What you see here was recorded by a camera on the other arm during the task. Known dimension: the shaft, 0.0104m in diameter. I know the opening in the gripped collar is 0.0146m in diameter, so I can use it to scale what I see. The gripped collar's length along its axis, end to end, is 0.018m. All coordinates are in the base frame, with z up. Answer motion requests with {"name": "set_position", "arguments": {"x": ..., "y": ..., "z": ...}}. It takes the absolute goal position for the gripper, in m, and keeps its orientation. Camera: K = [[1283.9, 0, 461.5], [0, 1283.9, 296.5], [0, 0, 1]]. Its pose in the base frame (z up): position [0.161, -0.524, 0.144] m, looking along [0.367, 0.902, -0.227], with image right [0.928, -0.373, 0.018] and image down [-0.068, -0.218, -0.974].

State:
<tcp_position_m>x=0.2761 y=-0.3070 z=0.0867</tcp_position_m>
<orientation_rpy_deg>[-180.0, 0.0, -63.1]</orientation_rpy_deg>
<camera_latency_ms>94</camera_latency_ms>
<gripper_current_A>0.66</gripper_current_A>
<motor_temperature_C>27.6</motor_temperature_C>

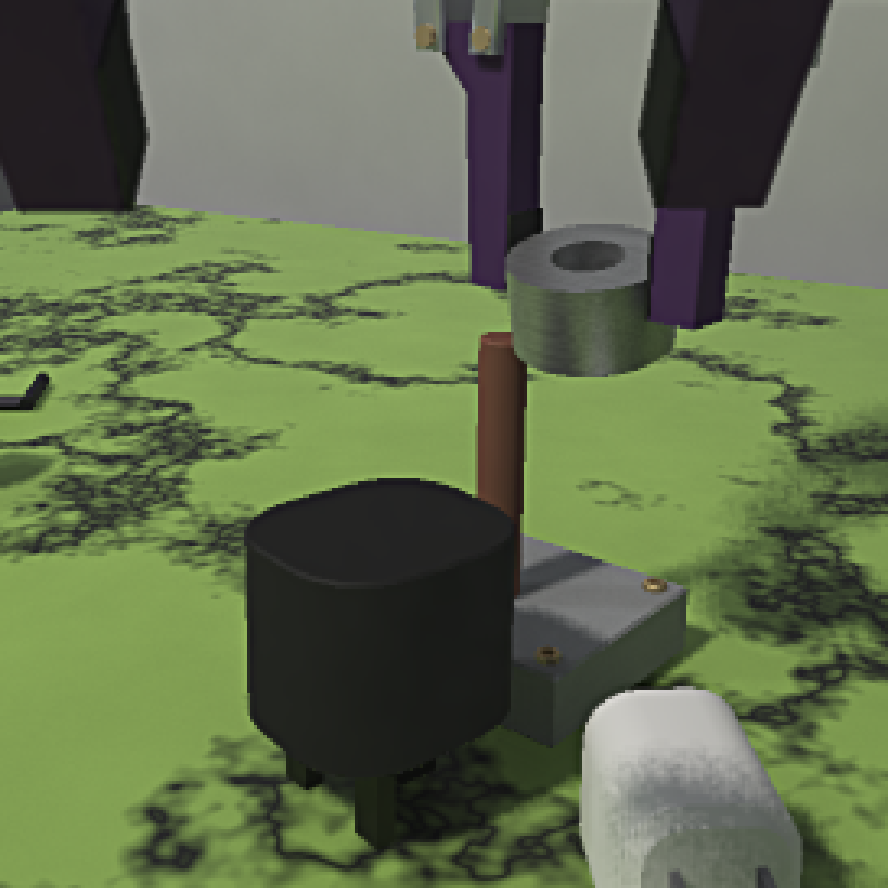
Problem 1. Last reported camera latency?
94 ms
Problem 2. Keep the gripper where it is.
{"name": "set_position", "arguments": {"x": 0.2761, "y": -0.3070, "z": 0.0867}}
